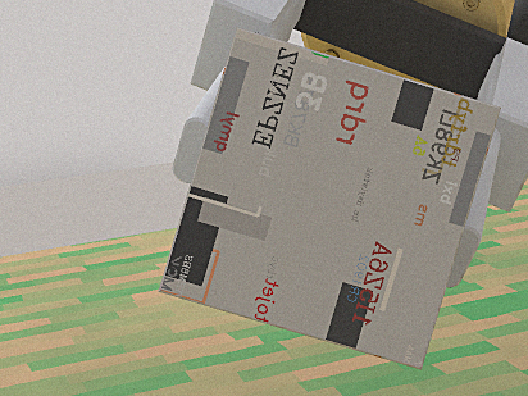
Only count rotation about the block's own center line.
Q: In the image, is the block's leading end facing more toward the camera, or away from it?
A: toward
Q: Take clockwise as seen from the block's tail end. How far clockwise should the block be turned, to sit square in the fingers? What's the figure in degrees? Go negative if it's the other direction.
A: -5.1
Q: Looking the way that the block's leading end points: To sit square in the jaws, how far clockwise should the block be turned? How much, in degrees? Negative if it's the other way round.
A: -5.1
